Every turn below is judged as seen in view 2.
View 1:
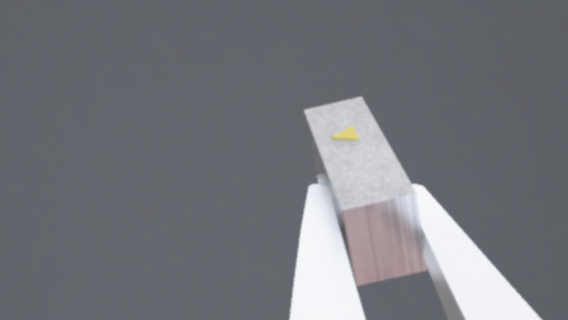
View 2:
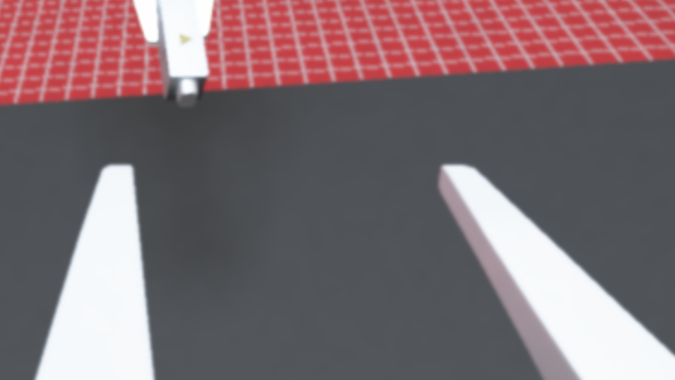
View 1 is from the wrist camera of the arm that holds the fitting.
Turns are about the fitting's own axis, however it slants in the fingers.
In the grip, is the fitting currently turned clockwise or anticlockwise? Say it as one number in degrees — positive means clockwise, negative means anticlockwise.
13.1

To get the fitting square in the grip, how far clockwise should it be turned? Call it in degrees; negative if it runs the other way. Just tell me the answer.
-13.1
